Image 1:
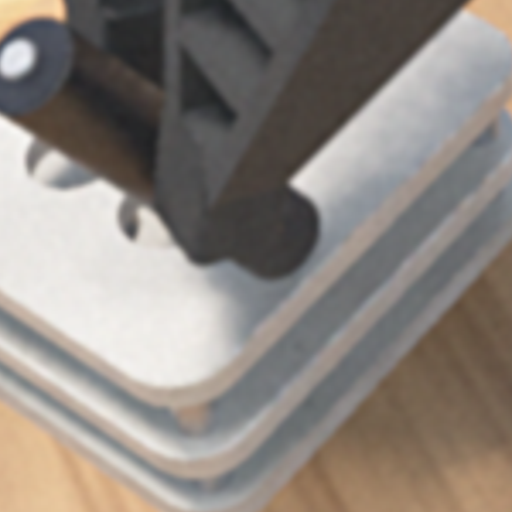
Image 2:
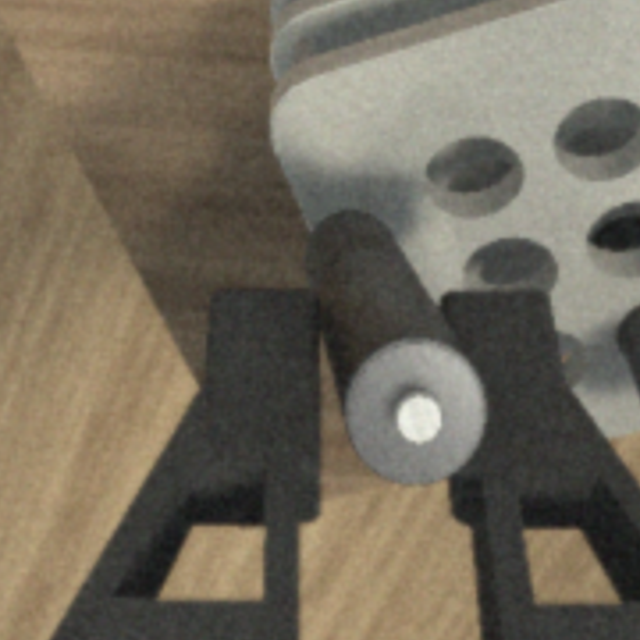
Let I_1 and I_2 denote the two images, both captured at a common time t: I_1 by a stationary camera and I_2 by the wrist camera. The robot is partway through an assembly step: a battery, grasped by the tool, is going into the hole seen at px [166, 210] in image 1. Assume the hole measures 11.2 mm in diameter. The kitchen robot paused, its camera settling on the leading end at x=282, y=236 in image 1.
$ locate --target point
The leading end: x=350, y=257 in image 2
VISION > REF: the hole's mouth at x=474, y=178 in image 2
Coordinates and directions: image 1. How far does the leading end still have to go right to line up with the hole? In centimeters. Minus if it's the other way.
-1.17
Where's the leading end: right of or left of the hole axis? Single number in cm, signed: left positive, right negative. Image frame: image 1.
-1.17
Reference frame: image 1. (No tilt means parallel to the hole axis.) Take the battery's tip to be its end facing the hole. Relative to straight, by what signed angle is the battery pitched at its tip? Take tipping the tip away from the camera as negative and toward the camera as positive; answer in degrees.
-7.1°
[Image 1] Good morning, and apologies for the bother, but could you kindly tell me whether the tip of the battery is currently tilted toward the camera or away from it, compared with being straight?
Away
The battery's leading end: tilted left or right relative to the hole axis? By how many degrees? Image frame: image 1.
right, 27.6°
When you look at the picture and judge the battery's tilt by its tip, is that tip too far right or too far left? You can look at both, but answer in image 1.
The tip is too far right.
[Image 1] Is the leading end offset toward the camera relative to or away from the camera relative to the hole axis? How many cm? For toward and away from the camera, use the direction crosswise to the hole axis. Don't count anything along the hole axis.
toward, 1.05 cm
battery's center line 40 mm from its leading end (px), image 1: x=51, y=82
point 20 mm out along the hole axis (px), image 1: x=136, y=90
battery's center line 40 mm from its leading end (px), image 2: x=408, y=391
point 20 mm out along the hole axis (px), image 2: x=508, y=315
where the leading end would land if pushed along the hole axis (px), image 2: x=348, y=234
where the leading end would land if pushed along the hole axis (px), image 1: x=285, y=257
